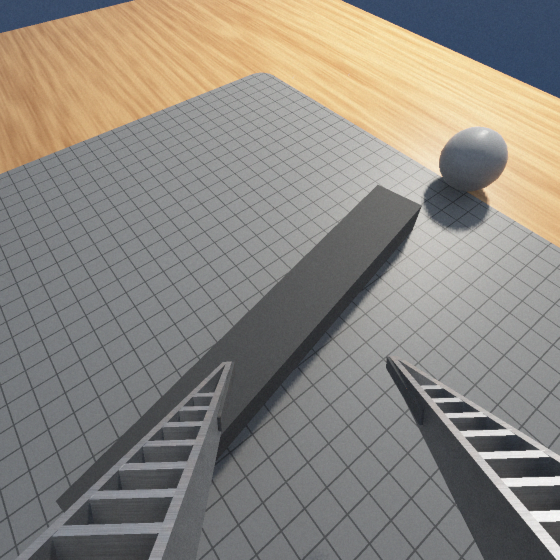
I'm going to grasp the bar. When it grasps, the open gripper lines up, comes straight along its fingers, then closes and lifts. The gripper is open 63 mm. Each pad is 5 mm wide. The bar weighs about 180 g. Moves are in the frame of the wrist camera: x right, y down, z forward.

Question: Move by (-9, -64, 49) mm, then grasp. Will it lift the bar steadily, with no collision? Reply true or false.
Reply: false
